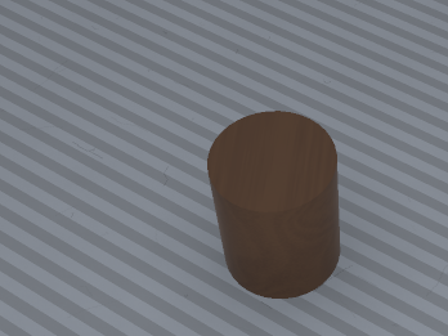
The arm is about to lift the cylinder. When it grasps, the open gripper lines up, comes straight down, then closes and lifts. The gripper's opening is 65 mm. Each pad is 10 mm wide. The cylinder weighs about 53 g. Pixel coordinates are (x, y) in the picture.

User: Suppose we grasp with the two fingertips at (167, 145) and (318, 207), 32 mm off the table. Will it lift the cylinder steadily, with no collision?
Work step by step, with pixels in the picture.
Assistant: Way in: a finger hits the cylinder at (334, 164).
Answer: No.
